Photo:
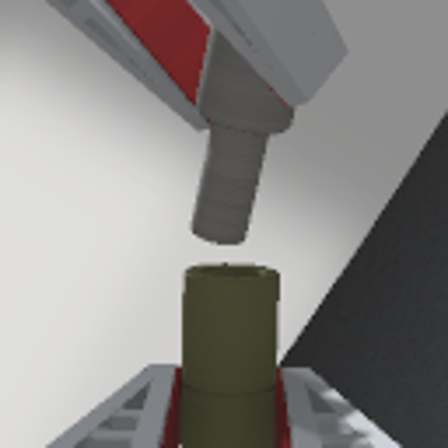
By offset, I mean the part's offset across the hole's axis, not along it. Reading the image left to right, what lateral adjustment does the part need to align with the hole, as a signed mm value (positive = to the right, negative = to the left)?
+2.2 mm
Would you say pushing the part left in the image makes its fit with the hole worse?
Yes
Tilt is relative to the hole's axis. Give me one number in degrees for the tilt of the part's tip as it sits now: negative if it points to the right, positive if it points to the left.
+9.9°
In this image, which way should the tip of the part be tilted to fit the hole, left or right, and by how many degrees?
Right, 9.9 degrees
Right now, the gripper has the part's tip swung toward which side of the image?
Left
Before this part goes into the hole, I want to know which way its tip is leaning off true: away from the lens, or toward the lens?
Away from the lens
